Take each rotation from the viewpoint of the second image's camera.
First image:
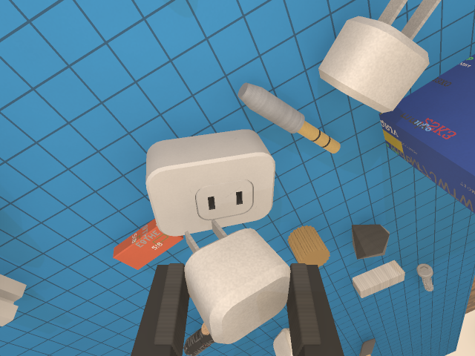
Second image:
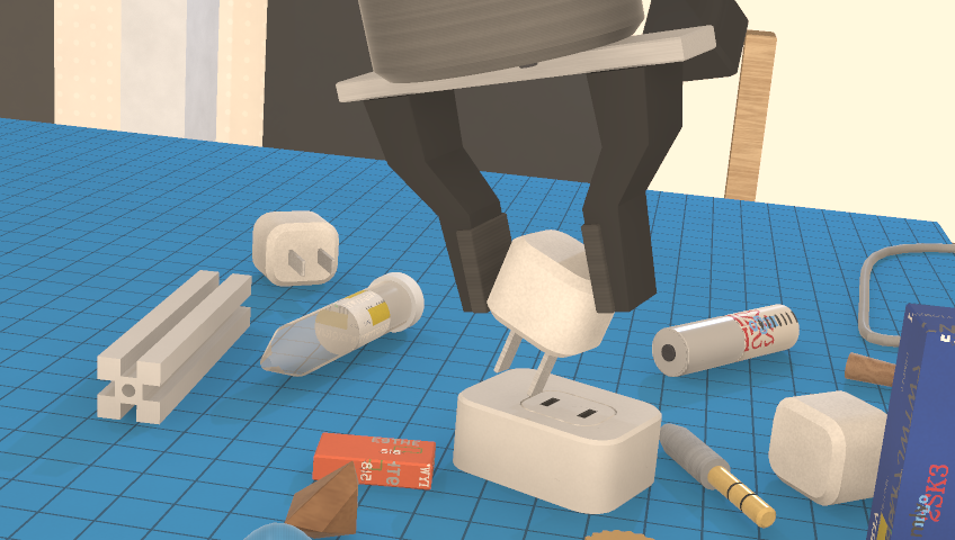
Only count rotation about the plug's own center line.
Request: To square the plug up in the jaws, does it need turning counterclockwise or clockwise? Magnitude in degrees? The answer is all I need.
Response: Clockwise, 2°
